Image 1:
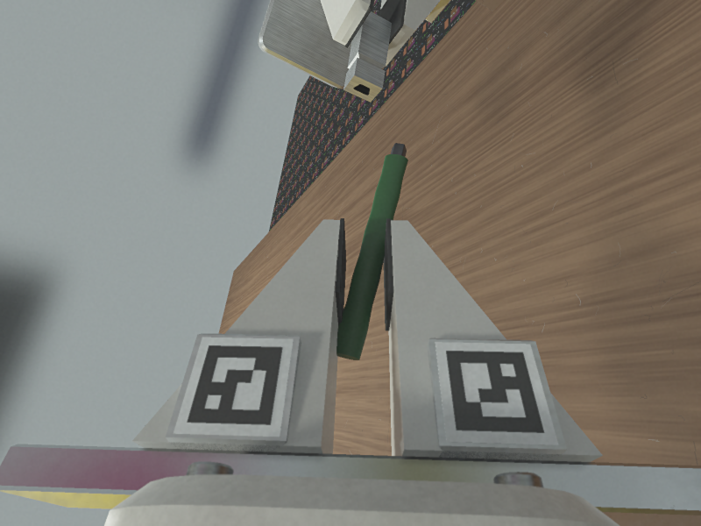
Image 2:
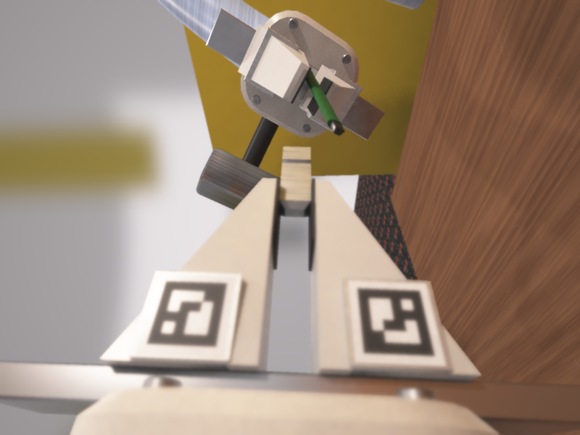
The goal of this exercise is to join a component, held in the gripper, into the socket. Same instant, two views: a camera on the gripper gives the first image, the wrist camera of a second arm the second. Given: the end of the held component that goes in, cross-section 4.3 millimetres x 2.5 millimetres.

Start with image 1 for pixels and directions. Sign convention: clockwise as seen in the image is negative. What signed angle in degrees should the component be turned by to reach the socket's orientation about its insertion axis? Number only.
-31
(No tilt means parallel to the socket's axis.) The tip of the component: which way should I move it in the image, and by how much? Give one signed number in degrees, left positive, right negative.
6°
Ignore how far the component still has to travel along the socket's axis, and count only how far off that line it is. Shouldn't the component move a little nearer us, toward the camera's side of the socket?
Yes
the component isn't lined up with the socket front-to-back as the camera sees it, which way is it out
back, away from the camera
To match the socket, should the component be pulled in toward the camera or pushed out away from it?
Pulled in
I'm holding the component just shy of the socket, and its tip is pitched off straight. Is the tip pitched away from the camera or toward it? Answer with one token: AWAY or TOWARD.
AWAY
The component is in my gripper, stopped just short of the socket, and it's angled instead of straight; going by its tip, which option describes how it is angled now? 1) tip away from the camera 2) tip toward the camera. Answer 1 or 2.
1
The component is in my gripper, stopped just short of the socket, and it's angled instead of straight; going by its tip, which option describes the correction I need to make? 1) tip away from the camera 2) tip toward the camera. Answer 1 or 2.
2
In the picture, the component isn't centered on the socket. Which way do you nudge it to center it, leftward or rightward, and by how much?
Leftward, 12.4 mm
